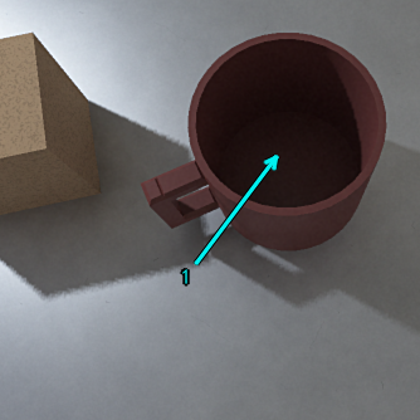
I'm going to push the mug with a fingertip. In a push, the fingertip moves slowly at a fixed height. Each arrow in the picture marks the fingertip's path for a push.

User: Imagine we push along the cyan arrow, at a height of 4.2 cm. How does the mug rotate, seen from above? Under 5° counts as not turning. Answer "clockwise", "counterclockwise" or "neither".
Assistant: neither
